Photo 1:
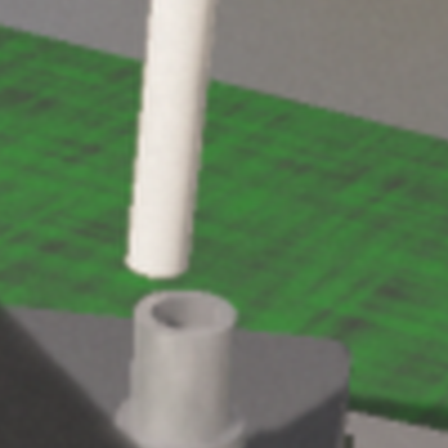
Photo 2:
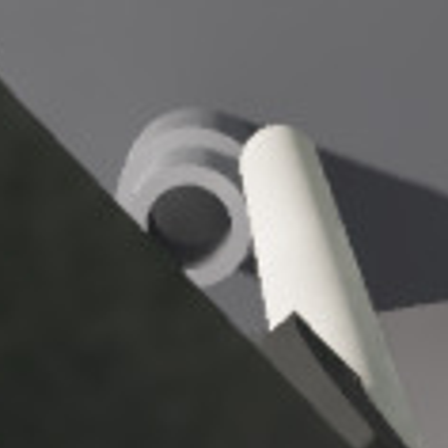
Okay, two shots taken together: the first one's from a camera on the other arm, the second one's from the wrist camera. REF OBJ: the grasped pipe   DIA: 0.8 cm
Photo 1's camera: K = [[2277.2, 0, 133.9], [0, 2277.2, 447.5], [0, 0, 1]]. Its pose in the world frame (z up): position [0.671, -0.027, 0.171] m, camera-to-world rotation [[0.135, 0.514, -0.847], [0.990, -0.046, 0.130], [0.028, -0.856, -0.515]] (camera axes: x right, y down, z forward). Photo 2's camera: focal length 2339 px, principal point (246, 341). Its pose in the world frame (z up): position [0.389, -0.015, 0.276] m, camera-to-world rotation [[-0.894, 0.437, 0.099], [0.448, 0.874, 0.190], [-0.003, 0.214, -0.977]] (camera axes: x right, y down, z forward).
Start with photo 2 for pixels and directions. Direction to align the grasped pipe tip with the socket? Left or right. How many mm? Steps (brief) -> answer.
Tip at (279, 163), socket at (188, 227)
Gap along the axis ≈ 1.6 mm
Pushed straight in, it lands at (279, 161)
Its miss has a component of 90.7 px right
Scale that way ≈ 9.59 px/mm
Offset = 90.7 / 9.59 = 9.5 mm
So: left, 9.5 mm

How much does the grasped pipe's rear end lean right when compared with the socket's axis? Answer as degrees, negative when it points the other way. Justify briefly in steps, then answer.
Tip at (279, 163)
50 mm back along its center line: (309, 276)
If it were straight, that would be at (285, 248)
The difference has a component of 24.4 px right
At about 12.11 px/mm, that's 24.4 / 12.11 = 2.0 mm
Its rear end leans asin(2.0 / 50) = 2° that way, so its tip points left
So: 2

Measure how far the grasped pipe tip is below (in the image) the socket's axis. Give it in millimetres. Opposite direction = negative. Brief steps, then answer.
Tip at (279, 163), socket at (188, 227)
Gap along the axis ≈ 1.6 mm
Pushed straight in, it lands at (279, 161)
Its miss has a component of 65.6 px up in the image
Scale that way ≈ 9.49 px/mm
Offset = 65.6 / 9.49 = 6.9 mm
So: -6.9

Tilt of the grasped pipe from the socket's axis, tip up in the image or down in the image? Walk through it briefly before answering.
Tip at (279, 163)
50 mm back along its center line: (309, 276)
If it were straight, that would be at (285, 248)
The difference has a component of 28.7 px down in the image
At about 11.92 px/mm, that's 28.7 / 11.92 = 2.4 mm
Its rear end leans asin(2.4 / 50) = 3° that way, so its tip points up in the image
So: up

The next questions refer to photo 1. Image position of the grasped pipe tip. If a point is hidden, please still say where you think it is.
(158, 263)

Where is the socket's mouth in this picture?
(185, 313)

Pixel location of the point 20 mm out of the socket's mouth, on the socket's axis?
(191, 171)

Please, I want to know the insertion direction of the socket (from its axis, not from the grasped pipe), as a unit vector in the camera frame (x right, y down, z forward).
[-0.03, 0.86, 0.52]

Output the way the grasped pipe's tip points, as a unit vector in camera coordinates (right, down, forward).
[-0.09, 0.86, 0.49]

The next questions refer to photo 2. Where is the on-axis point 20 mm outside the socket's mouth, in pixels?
(182, 261)

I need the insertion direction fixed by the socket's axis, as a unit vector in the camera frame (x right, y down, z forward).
[0.00, -0.21, 0.98]

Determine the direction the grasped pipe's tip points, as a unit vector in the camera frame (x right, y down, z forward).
[-0.04, -0.26, 0.96]

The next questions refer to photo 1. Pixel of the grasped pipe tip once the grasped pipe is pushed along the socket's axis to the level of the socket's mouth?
(157, 273)

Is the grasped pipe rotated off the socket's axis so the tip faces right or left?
left
